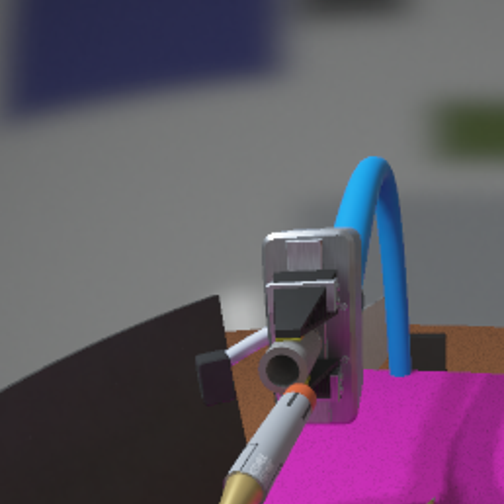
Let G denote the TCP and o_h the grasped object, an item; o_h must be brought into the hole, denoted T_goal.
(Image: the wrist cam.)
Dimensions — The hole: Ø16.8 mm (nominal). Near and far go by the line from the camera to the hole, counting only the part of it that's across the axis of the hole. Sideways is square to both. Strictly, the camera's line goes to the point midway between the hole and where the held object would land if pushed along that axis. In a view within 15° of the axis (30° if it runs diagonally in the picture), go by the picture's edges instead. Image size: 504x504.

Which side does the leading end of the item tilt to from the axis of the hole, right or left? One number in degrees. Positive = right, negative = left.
4
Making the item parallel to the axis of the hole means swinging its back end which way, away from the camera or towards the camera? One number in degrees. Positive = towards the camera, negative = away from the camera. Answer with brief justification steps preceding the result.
Leading end at [301, 398]
50 mm back along its center line: [267, 452]
If it were straight, that would be at [278, 449]
The difference has a component of 8.5 px away from the camera
At about 2.14 px/mm, that's 8.5 / 2.14 = 4.0 mm
Its back end leans asin(4.0 / 50) = 5° that way, so its leading end points towards the camera
Answer: 5
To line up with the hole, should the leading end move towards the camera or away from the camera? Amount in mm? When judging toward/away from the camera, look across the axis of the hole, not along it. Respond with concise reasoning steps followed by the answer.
Leading end at [301, 398], hole at [282, 371]
Gap along the axis ≈ 1.4 mm
Pushed straight in, it lands at [301, 397]
Its miss has a component of 13.3 px away from the camera
Scale that way ≈ 1.88 px/mm
Offset = 13.3 / 1.88 = 7.1 mm
Answer: 7.1 mm towards
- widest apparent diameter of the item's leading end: 29 px
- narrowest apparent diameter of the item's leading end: 25 px
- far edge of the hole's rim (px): [275, 385]
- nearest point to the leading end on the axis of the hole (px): [281, 372]
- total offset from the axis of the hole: 16.0 mm
